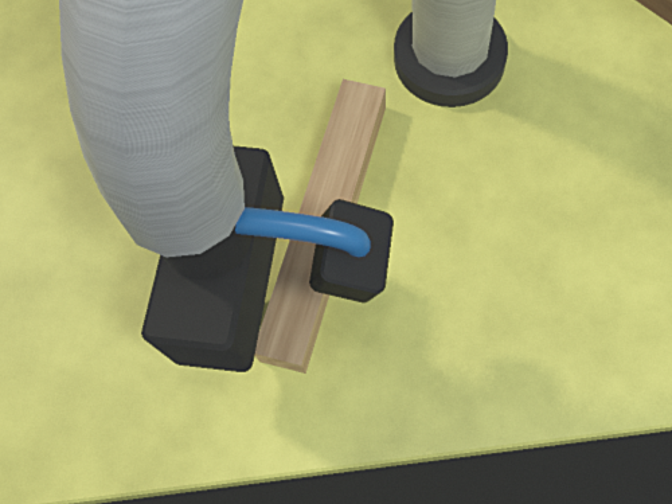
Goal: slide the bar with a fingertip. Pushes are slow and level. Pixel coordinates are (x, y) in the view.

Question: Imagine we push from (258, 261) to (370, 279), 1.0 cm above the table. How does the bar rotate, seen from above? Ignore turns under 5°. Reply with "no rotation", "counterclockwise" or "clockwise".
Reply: counterclockwise
